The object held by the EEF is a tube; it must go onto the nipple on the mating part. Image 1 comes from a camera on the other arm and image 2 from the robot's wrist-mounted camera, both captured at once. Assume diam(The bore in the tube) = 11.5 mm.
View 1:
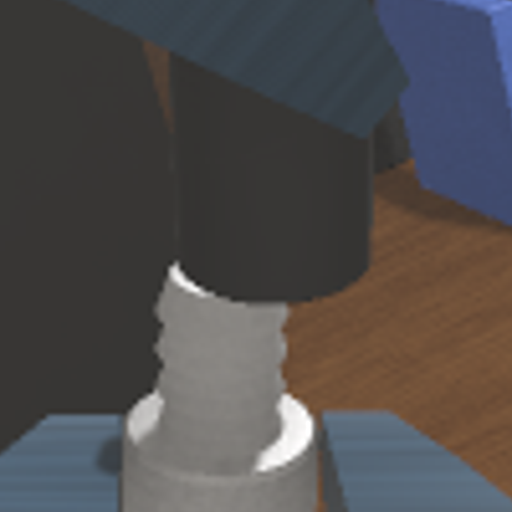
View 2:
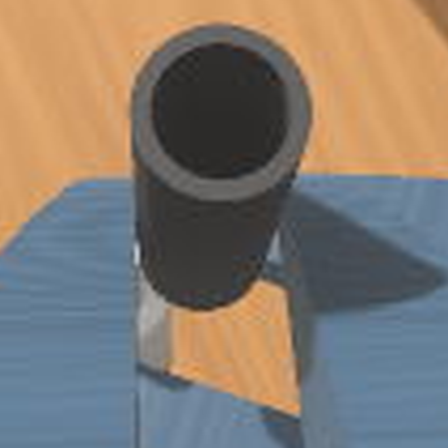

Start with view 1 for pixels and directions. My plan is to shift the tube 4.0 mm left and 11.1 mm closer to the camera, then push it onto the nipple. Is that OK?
Not yet. That move goes the wrong way. Swing the tube's back end 2.1 deg right, pivoting on its leading end. Shift the tube 4.0 mm left and 11.1 mm farther from the camera. Then push it straight on.
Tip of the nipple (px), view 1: (222, 272)
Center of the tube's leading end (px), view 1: (273, 259)
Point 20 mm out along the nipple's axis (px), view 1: (226, 45)
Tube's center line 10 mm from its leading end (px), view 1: (272, 139)
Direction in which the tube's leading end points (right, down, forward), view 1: [0.04, 0.87, 0.48]
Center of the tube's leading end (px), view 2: (201, 247)
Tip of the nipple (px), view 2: (101, 254)
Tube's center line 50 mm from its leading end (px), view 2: (218, 126)
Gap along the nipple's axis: 6.8 mm
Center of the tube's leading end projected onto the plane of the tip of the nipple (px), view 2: (199, 260)
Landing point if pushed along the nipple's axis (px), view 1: (271, 338)
